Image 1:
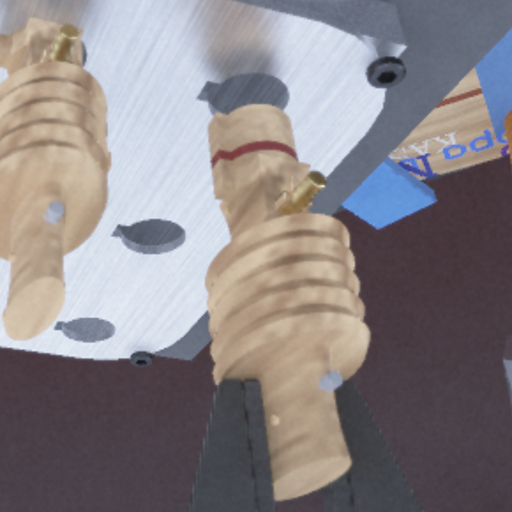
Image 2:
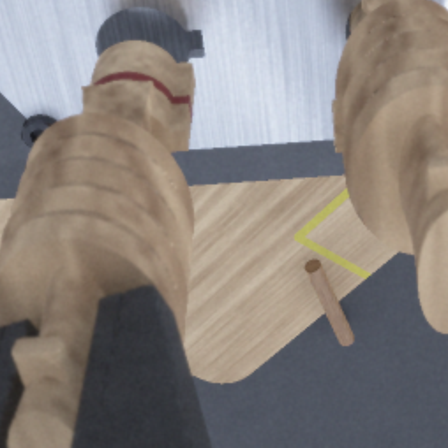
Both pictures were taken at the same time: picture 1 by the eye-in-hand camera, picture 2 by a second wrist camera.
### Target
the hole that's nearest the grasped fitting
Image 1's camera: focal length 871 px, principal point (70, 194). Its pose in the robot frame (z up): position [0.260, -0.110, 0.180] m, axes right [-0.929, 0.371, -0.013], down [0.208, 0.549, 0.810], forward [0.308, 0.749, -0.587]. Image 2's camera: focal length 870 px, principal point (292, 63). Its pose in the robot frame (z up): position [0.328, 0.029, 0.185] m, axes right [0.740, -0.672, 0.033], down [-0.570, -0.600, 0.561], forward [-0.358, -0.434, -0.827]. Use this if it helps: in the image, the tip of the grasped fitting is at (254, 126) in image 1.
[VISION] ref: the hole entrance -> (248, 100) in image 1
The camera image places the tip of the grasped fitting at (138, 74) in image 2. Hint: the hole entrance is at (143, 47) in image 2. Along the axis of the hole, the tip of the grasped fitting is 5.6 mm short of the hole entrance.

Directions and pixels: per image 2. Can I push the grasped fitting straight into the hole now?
Yes. It's lined up and straight, so push it straight in.
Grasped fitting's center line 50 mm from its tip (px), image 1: (301, 450)
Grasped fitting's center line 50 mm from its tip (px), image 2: (65, 433)
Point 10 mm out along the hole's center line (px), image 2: (134, 92)
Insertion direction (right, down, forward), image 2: [-0.03, -0.56, 0.83]
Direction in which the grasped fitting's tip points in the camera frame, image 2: [-0.03, -0.56, 0.83]
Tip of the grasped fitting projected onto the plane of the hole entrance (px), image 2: (142, 50)
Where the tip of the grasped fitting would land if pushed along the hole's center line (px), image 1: (250, 99)
